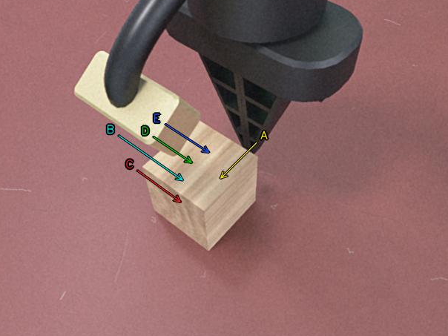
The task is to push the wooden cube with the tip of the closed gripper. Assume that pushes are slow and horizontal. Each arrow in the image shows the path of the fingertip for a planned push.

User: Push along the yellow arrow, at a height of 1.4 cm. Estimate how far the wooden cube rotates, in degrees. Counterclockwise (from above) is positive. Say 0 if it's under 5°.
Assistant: 0
